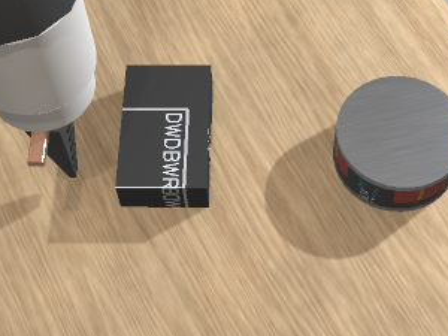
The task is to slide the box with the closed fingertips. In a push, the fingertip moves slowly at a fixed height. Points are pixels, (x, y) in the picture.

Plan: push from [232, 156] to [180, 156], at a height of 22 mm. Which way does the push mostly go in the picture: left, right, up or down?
left

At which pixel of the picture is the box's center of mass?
[166, 134]

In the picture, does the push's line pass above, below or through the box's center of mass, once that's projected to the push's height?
Below it

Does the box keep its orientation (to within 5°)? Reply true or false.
false
